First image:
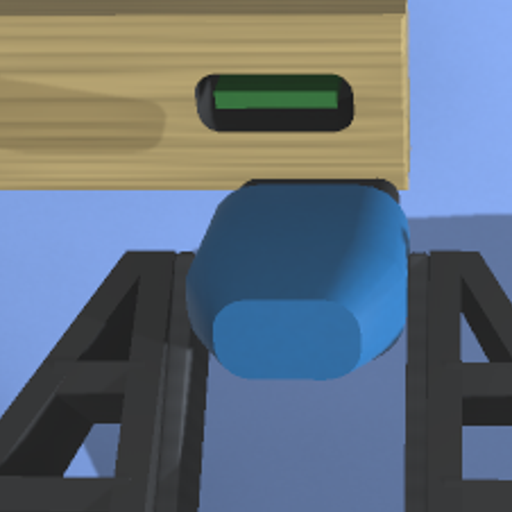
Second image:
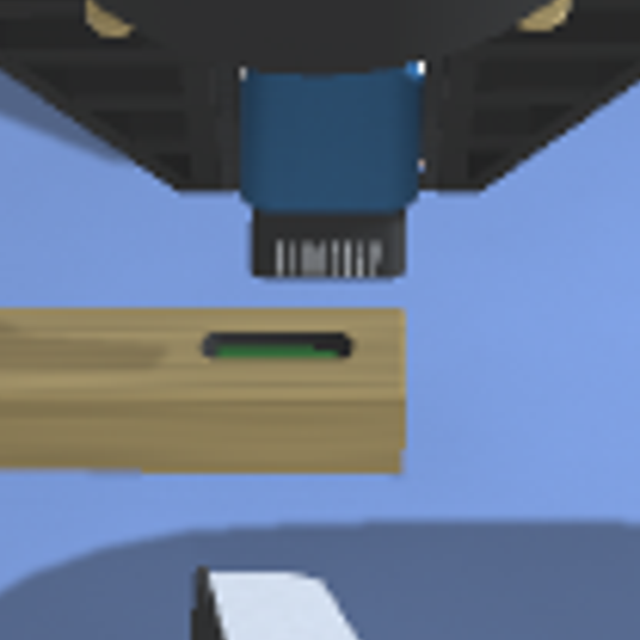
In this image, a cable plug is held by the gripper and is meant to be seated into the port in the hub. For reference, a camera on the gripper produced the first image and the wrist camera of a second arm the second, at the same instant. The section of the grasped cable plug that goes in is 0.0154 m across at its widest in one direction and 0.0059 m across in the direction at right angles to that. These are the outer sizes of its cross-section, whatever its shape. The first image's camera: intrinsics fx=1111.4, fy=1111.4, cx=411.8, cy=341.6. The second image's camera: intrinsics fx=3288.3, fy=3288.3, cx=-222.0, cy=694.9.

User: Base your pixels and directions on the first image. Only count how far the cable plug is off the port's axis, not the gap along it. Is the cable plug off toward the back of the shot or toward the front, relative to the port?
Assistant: Toward the back
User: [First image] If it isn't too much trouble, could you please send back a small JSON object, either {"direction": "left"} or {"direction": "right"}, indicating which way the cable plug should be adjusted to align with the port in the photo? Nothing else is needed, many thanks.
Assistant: {"direction": "left"}
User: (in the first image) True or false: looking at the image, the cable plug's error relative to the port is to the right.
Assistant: True
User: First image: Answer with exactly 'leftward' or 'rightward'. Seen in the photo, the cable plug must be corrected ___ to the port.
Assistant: leftward
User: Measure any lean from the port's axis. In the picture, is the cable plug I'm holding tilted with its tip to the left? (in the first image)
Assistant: No
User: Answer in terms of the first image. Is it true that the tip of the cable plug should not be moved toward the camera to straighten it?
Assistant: No
